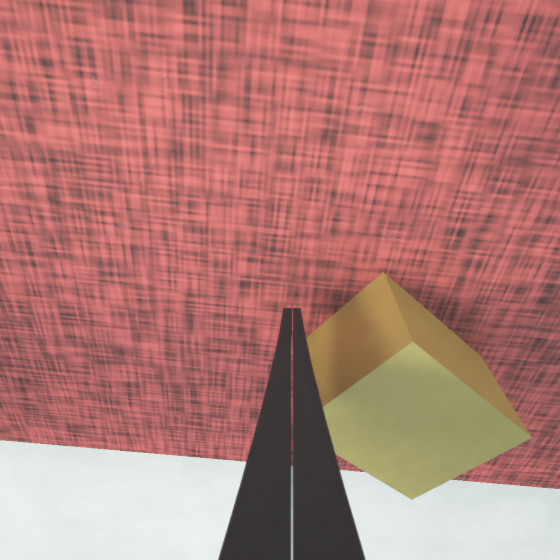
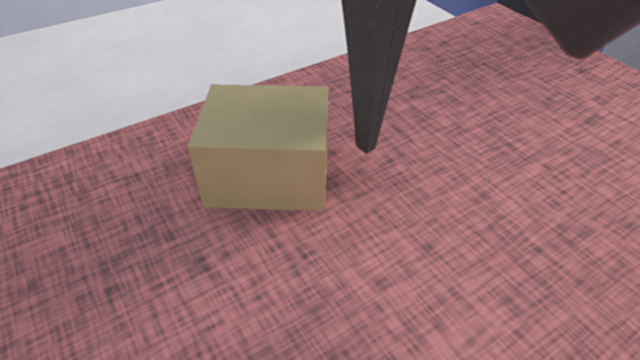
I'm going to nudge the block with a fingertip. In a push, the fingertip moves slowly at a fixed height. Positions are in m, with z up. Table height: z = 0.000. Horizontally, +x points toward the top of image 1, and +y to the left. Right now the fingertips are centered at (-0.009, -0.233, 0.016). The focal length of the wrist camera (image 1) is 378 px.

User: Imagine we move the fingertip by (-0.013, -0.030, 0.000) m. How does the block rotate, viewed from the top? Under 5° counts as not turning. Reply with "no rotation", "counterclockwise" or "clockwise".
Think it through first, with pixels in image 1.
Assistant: The push goes from (292, 316) to (377, 348).
In image 1, it goes mostly right.
The center of mass is at (397, 388). Projected to the push's height, it's at (395, 382).
The push's line passes above the center of mass.
Pushing right, above the center of mass, turns it clockwise.
Answer: clockwise
